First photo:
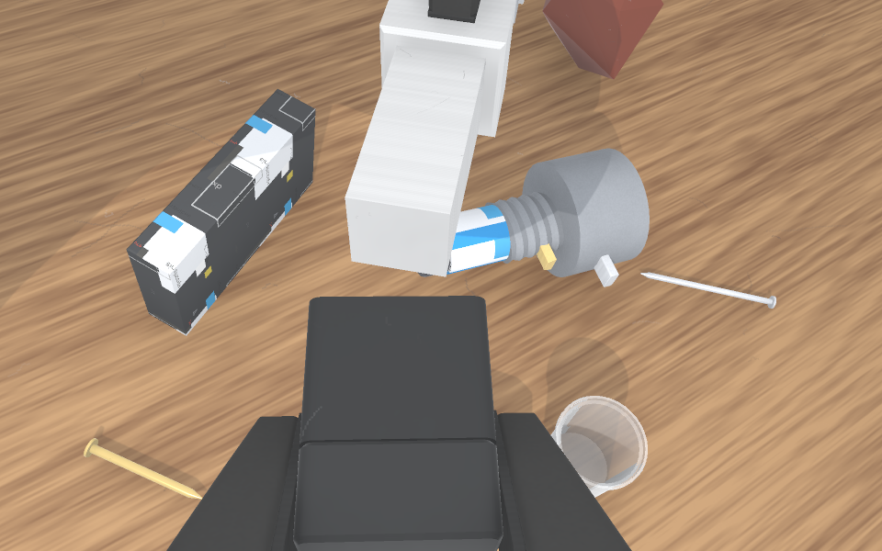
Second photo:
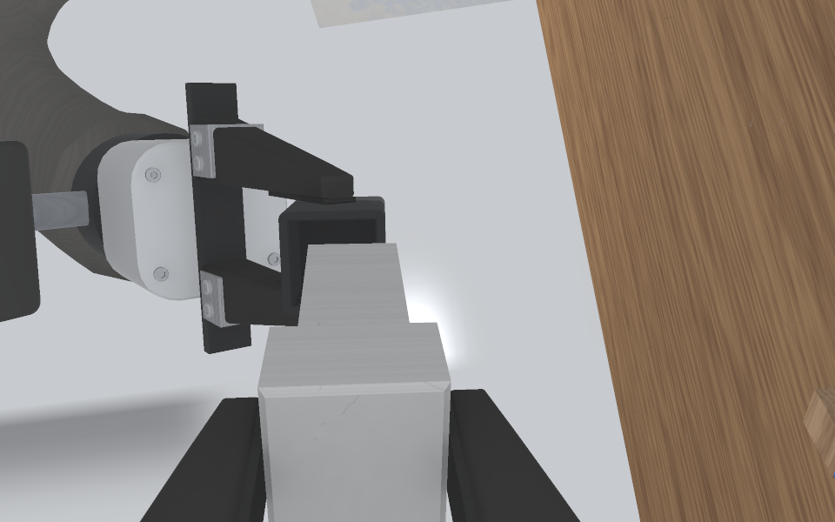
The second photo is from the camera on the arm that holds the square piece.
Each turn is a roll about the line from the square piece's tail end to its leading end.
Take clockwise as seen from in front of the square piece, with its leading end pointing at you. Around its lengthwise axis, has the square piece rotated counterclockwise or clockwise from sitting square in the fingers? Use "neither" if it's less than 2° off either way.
neither
